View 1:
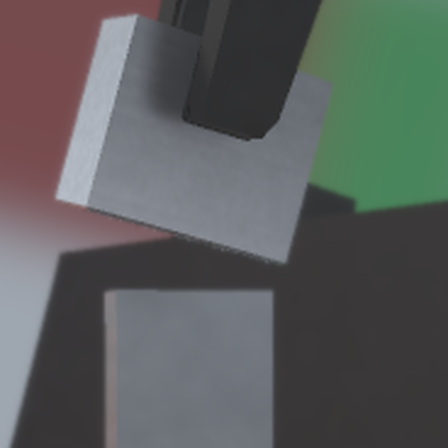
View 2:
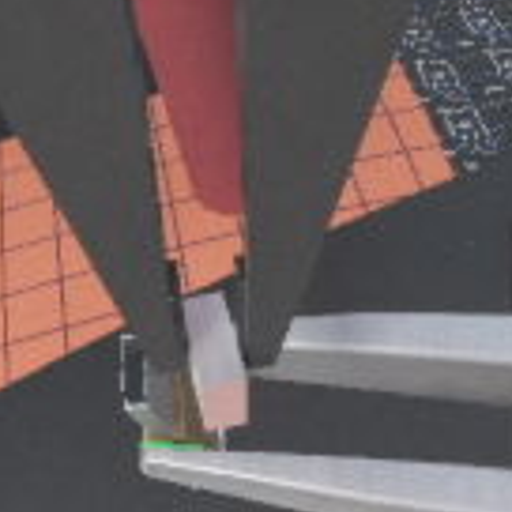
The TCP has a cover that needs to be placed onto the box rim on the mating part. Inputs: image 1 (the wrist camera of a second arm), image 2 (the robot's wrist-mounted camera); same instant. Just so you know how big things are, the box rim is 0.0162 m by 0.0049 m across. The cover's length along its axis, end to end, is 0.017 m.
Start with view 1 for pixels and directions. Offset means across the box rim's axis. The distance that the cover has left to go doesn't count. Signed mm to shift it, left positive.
-2 mm

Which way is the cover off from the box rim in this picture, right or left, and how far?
Left, 2 mm

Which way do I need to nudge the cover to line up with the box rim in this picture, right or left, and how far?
Right, 2 mm

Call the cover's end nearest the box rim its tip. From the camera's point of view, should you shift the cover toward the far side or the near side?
The far side

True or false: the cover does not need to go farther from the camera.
False

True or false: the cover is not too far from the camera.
True

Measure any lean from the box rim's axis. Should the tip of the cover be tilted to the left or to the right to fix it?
The tip should be tilted to the right.

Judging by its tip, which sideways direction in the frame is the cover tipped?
Left

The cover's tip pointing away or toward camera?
away

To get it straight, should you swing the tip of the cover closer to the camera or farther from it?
closer
